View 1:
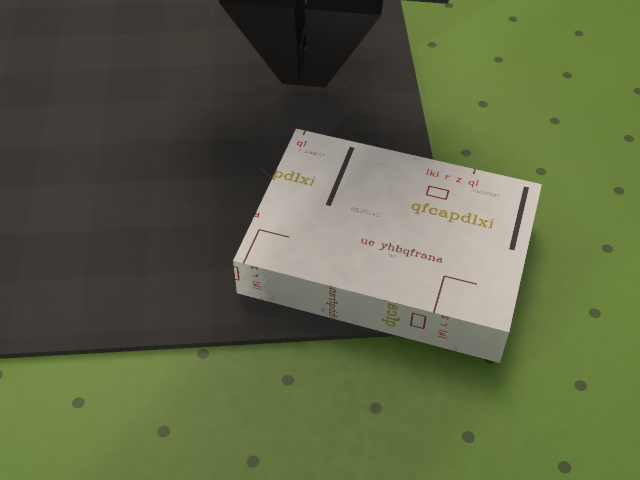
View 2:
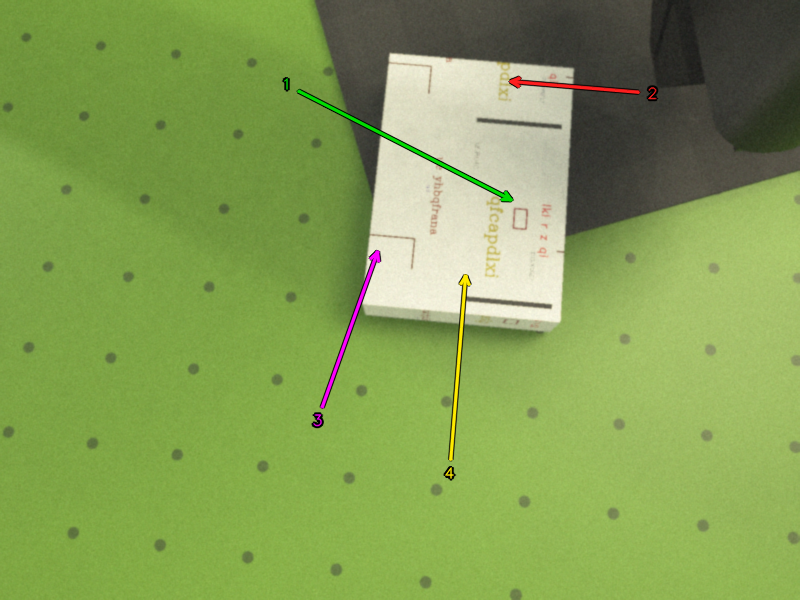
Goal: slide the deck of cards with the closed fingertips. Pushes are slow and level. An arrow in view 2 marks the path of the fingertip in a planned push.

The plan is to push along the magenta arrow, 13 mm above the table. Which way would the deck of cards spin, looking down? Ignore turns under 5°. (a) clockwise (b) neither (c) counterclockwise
a

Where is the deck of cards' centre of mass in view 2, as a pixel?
(469, 191)
